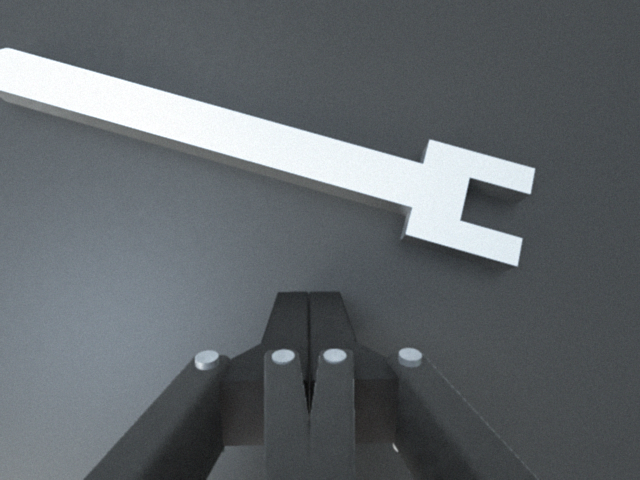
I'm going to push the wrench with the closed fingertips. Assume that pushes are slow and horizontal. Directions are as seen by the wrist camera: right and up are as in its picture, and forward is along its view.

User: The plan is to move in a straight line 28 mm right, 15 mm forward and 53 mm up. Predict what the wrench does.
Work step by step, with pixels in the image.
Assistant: The push goes from (308, 316) to (396, 144).
In the image, it goes mostly up.
The center of mass is at (275, 151).
The push's line passes right of the center of mass.
Pushing up, right of the center of mass, turns it counterclockwise.
Answer: It slides, and turns counterclockwise by about 15° (seen from above).

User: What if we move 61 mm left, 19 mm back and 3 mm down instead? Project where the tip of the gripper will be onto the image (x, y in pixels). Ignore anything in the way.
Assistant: (56, 343)
